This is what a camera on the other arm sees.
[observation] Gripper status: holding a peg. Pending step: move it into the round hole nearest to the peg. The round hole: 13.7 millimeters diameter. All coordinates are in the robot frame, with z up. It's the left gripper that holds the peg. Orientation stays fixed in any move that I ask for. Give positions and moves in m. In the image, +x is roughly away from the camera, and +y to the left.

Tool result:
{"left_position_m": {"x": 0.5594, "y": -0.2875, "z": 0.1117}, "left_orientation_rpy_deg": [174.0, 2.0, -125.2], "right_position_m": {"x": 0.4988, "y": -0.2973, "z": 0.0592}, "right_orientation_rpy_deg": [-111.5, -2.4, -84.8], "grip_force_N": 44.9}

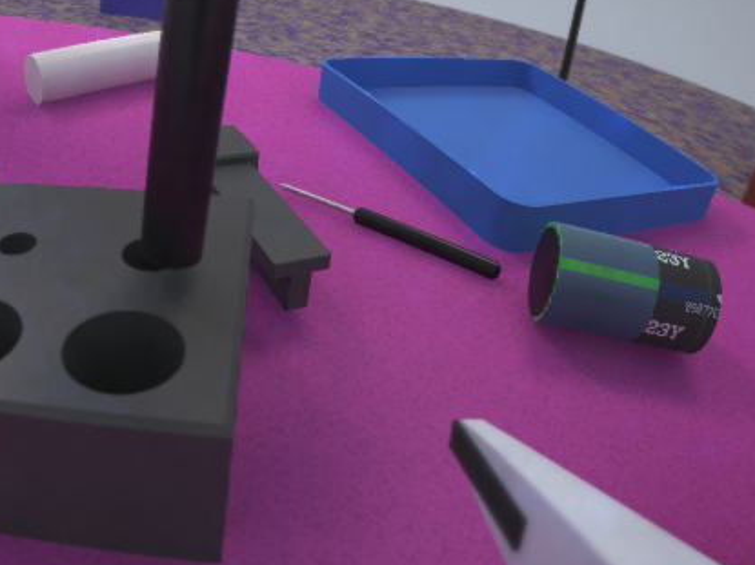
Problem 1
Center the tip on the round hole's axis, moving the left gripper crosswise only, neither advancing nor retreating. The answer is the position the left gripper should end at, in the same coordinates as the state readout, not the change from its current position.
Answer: {"x": 0.5658, "y": -0.2823, "z": 0.1117}
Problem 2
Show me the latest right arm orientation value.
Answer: [-111.5, -2.4, -84.8]
